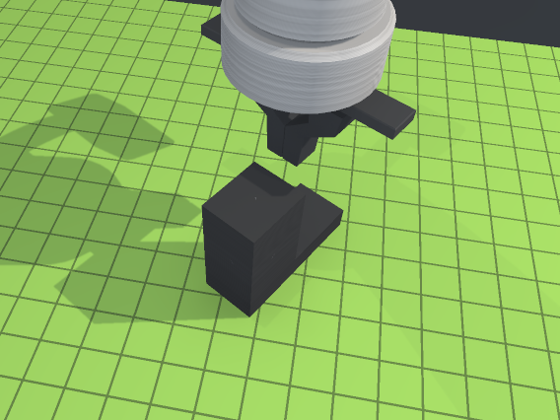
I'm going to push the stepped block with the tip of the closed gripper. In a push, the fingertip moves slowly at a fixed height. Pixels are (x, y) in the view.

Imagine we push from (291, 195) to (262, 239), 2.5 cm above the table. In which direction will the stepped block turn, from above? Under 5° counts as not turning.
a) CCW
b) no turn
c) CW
b
